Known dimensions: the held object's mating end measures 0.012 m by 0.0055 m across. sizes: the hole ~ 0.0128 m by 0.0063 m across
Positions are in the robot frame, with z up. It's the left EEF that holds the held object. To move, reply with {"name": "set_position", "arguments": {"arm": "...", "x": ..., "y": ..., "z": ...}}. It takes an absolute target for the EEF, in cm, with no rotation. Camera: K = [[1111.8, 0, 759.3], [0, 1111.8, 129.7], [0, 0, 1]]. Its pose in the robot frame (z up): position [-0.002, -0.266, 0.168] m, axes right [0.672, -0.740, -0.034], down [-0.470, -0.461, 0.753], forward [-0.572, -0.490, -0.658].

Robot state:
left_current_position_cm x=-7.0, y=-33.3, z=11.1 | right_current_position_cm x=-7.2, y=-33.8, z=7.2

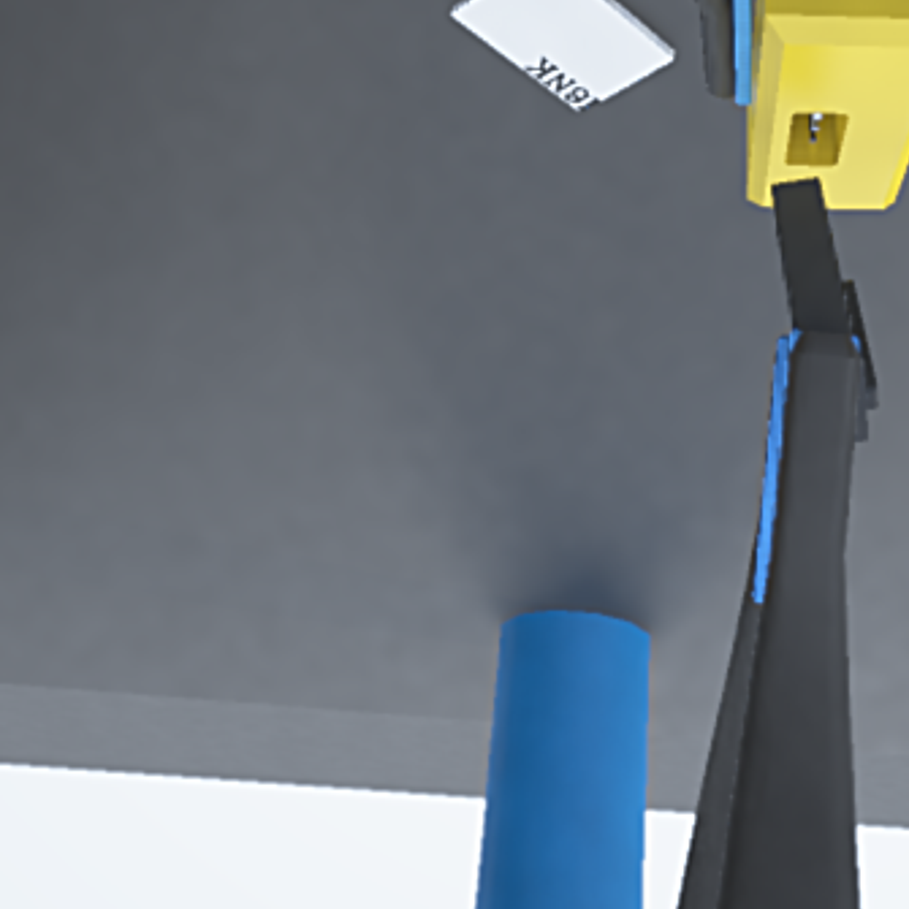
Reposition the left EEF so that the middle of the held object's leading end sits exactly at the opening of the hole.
{"name": "set_position", "arguments": {"arm": "left", "x": -6.6, "y": -33.2, "z": 10.3}}

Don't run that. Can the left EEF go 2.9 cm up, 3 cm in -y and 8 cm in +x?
{"name": "set_position", "arguments": {"arm": "left", "x": 1.0, "y": -36.3, "z": 14.0}}
